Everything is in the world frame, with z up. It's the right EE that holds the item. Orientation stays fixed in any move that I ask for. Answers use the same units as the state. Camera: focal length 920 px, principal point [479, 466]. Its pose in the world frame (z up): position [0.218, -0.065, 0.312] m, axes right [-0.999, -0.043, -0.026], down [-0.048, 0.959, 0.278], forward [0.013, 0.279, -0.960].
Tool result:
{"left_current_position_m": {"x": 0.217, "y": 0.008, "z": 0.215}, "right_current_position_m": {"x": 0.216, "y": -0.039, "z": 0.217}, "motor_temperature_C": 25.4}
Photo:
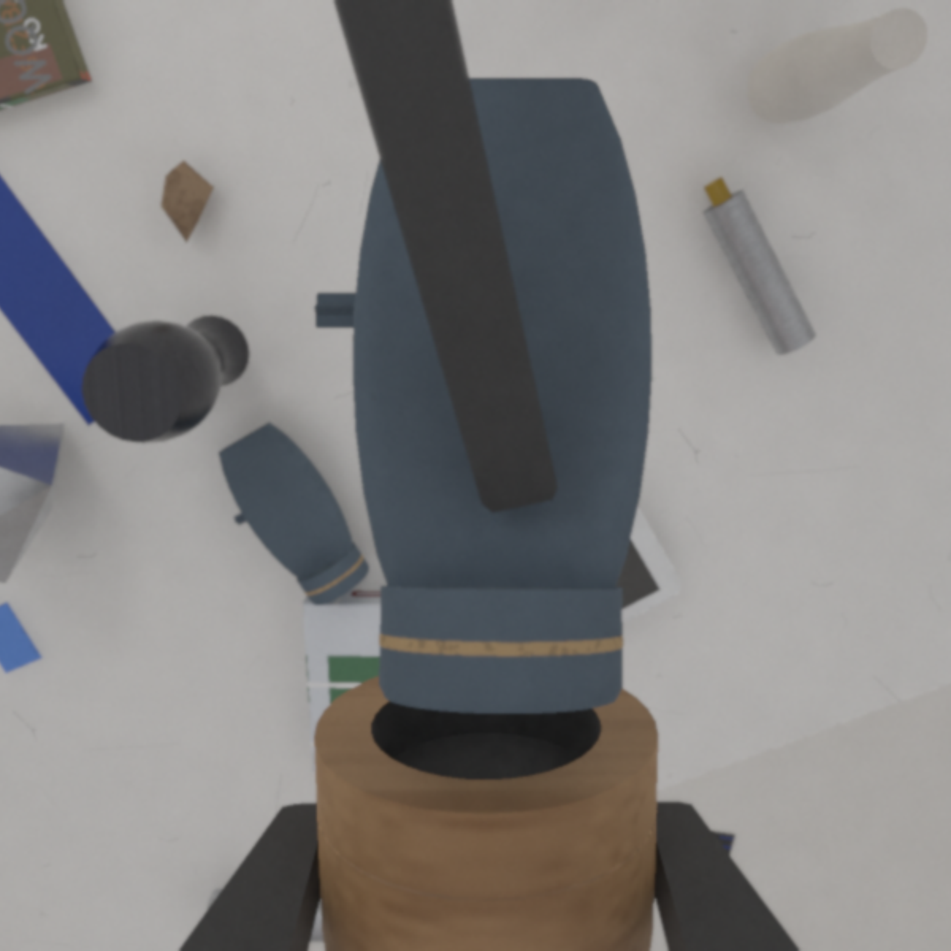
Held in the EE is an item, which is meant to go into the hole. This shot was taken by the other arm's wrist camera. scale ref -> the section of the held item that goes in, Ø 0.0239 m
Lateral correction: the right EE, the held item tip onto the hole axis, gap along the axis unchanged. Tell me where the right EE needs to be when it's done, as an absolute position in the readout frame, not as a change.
{"x": 0.218, "y": -0.038, "z": 0.205}
